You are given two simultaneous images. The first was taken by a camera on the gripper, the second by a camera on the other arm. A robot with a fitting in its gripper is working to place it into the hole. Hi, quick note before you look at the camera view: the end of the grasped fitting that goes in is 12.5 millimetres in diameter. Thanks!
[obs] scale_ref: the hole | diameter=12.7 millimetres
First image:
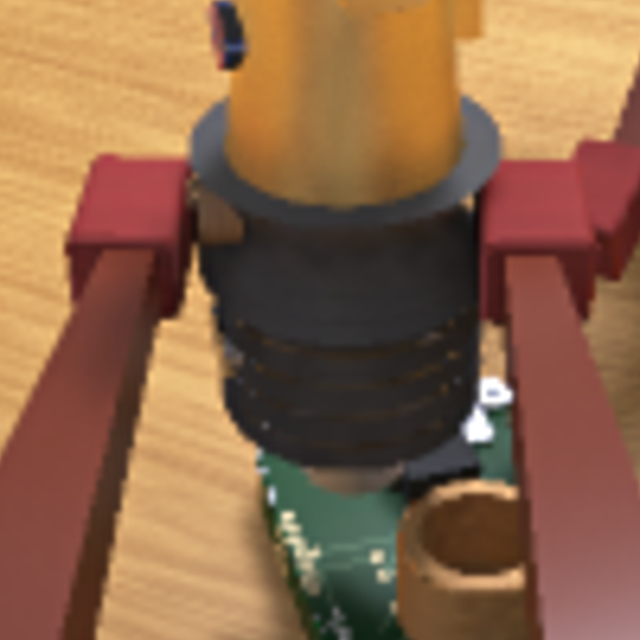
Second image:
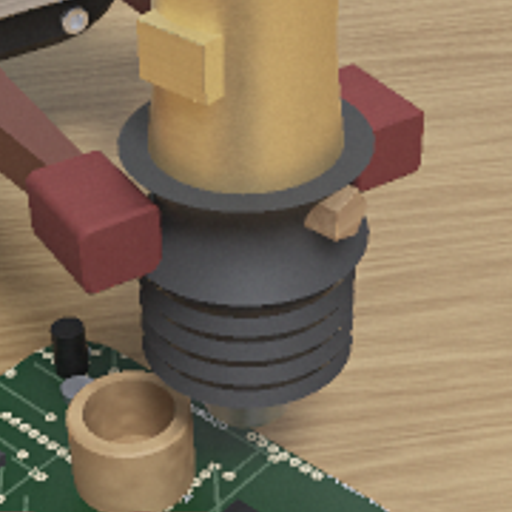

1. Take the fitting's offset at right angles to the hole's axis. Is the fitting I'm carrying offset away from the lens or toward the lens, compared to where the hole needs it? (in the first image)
It's offset away from the lens.
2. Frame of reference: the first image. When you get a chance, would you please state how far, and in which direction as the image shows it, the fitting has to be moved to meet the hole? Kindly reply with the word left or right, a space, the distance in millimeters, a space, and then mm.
right 13.5 mm
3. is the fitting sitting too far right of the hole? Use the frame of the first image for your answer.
no
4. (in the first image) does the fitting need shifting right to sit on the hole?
yes
